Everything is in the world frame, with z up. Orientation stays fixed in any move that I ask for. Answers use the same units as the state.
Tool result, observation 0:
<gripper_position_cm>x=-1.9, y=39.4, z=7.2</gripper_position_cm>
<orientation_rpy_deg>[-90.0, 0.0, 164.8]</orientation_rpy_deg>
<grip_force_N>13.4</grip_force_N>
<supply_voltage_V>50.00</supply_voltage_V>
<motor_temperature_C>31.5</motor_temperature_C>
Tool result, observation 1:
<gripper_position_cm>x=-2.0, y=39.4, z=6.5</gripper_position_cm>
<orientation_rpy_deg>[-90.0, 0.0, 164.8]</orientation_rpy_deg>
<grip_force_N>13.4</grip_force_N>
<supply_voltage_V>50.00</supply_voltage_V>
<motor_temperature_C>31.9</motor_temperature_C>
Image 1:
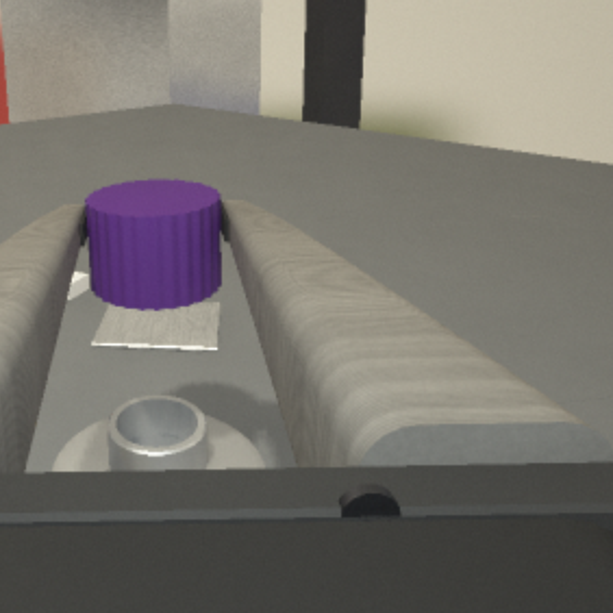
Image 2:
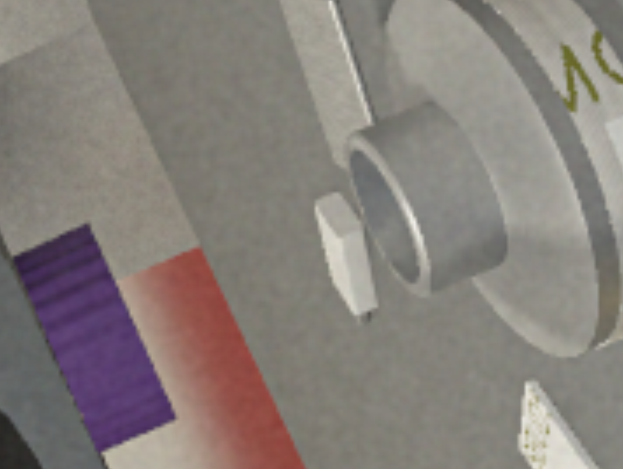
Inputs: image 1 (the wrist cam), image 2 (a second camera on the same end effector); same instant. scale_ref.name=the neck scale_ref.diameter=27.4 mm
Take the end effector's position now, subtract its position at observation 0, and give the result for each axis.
x=-0.1, y=0.0, z=-0.7

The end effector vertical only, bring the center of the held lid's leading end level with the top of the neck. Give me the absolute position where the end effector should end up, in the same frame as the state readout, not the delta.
x=-2.0, y=39.4, z=2.4

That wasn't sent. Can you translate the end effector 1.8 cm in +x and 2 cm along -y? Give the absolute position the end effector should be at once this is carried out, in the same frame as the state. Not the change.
x=-0.2, y=37.4, z=6.5
